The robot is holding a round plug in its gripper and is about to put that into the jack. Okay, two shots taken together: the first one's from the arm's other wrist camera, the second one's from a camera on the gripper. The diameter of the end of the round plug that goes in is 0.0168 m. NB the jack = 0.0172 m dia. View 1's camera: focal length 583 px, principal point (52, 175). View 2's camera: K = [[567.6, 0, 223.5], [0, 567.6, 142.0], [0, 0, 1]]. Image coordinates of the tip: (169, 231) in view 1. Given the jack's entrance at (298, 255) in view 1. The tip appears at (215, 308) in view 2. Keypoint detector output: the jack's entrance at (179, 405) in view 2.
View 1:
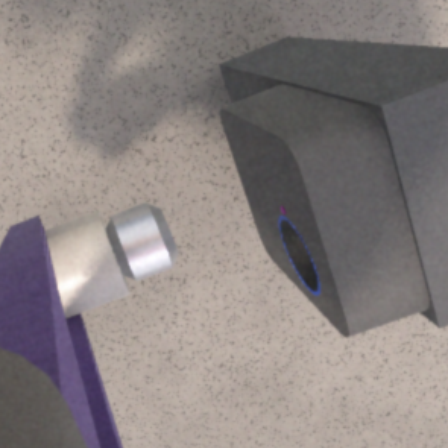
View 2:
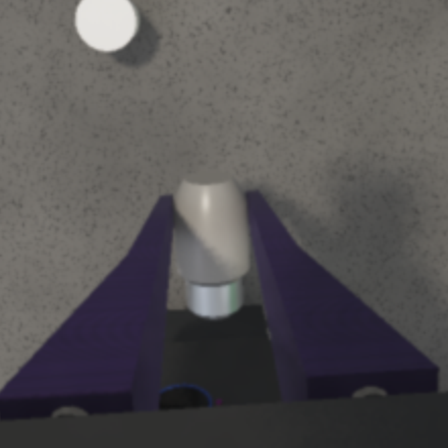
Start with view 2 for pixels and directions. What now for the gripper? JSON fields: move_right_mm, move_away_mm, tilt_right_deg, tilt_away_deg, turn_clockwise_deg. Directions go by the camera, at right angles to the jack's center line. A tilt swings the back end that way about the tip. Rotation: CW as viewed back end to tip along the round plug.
{"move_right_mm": -12.2, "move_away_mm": -10.0, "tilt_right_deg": 0, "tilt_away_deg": 0, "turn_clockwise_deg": 0}

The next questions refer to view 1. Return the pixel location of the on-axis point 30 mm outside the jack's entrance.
(171, 301)

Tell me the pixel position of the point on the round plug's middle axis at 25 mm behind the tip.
(71, 267)

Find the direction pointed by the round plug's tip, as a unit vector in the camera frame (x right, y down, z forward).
[0.93, -0.36, -0.09]

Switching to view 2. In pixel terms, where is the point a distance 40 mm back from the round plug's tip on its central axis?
(208, 181)

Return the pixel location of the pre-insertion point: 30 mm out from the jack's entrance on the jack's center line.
(173, 312)

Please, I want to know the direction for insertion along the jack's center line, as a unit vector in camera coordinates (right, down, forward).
[0.04, 0.97, 0.23]

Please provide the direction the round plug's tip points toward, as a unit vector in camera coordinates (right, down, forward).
[0.04, 0.97, 0.23]

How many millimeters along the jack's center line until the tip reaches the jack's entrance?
24.3 mm

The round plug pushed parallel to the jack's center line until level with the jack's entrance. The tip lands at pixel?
(219, 379)

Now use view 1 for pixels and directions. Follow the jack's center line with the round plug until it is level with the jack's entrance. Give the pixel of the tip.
(266, 194)
